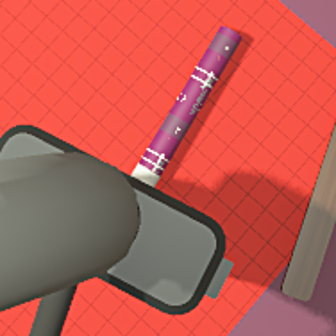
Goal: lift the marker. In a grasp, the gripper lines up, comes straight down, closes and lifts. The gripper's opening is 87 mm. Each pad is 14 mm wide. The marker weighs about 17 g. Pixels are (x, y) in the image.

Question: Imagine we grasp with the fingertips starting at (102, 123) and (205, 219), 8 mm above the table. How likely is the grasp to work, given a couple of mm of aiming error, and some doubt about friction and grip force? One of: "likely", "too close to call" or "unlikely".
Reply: too close to call
